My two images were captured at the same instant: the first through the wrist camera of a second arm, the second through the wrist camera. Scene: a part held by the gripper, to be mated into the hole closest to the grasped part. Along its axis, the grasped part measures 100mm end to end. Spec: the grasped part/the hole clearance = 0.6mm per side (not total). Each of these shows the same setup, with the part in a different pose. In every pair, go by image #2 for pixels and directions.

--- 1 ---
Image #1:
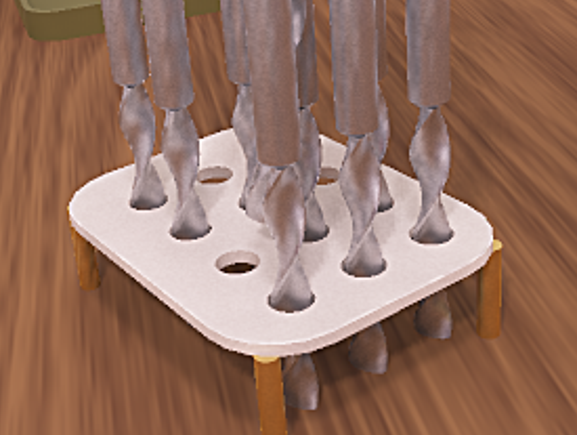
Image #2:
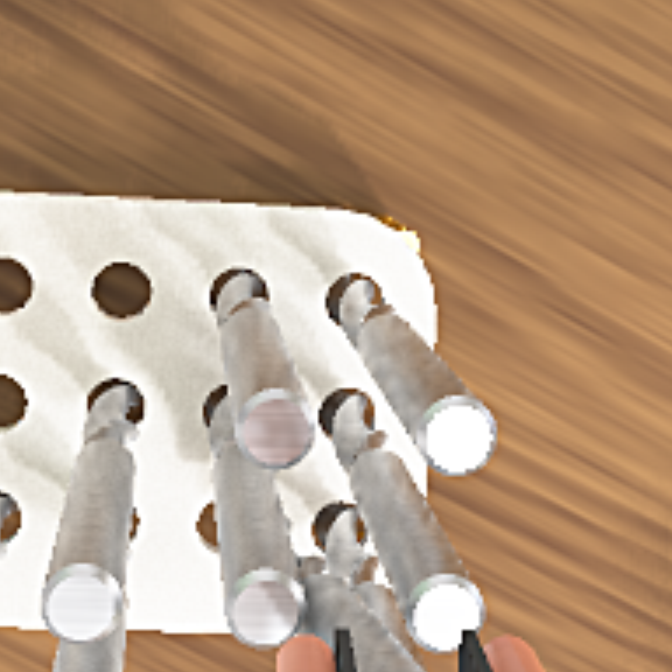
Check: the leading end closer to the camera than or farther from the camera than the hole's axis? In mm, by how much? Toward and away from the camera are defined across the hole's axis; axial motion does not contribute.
6 mm closer
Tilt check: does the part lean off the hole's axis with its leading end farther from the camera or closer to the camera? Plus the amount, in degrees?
7° farther
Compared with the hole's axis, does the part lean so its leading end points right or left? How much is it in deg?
7° left
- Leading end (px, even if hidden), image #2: [242, 506]
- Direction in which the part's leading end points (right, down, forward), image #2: [-0.18, 0.07, 0.98]

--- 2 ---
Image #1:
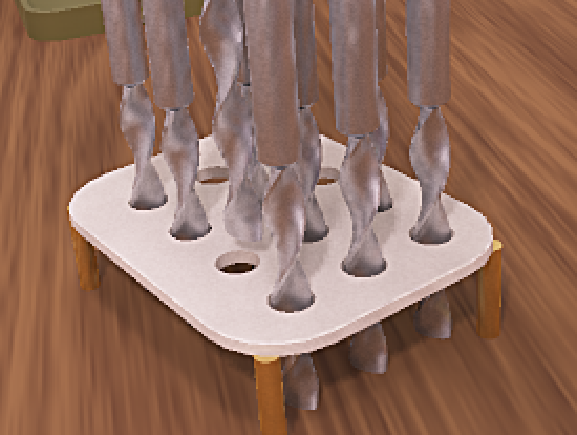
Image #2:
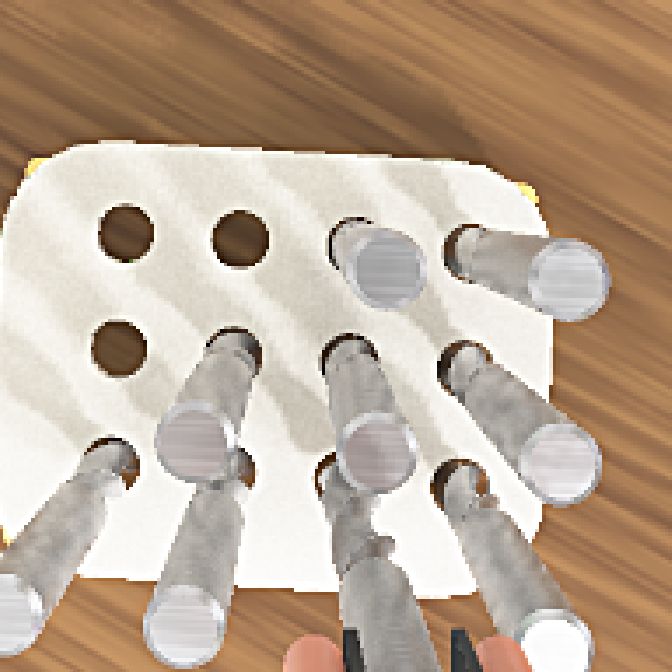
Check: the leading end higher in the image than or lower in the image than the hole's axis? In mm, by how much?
3 mm higher
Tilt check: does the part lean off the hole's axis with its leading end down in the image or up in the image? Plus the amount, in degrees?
2° up
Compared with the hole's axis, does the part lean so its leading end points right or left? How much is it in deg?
2° left
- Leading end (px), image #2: [344, 471]
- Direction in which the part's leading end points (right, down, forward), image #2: [-0.01, 0.01, 1.00]

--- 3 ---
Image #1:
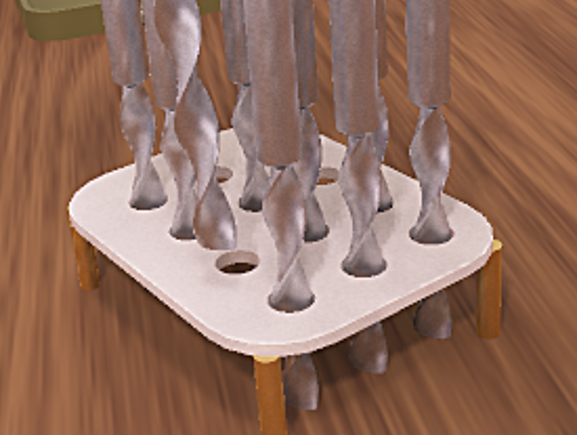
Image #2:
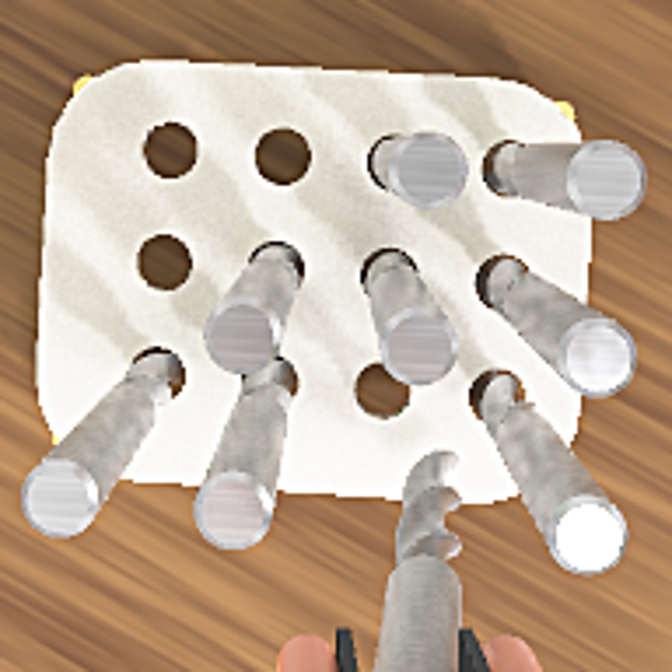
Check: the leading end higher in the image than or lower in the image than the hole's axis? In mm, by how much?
9 mm lower
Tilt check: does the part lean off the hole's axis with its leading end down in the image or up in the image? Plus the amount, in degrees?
0°
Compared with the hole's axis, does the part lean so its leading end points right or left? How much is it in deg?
5° right
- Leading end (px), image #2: [434, 466]
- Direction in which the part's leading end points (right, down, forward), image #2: [0.14, 0.00, 0.99]

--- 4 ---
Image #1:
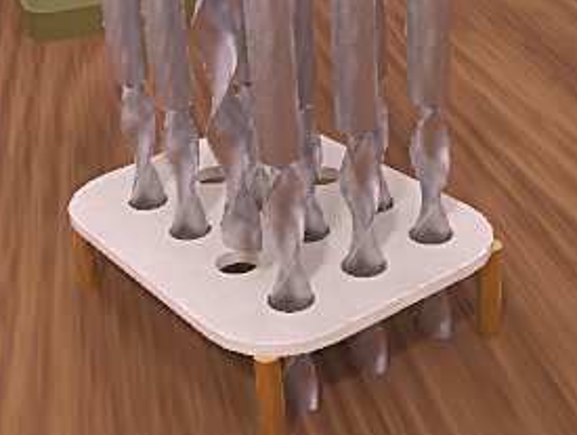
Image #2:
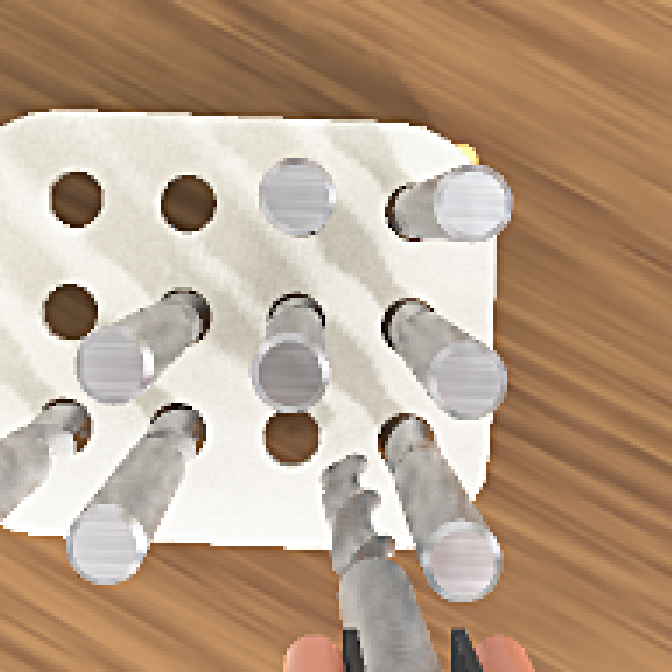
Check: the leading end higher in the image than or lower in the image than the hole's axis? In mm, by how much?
4 mm lower
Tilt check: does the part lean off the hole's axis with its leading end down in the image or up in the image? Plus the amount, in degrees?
3° up
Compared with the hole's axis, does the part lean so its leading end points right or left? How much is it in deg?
2° left
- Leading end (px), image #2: [344, 471]
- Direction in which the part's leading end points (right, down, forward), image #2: [-0.01, 0.01, 1.00]
